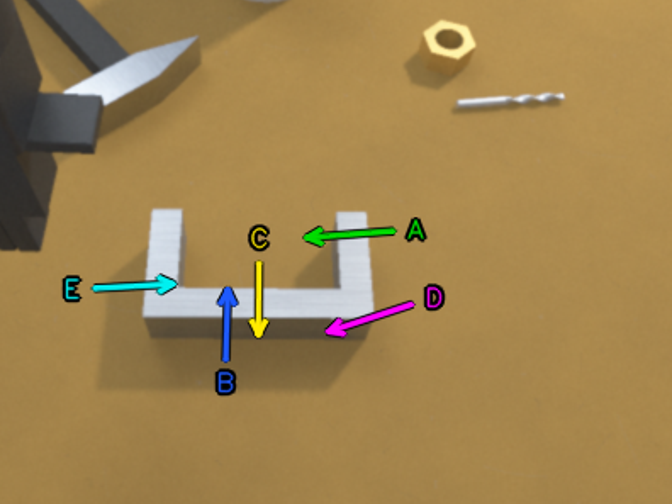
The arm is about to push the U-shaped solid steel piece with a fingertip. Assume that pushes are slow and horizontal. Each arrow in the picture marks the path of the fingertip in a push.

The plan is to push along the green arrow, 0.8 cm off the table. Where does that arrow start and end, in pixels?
From (393, 231) to (307, 237)

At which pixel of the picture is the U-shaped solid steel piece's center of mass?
(258, 290)

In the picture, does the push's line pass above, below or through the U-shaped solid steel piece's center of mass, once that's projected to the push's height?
Above it

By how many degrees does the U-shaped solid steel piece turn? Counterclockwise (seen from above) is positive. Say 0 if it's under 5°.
13
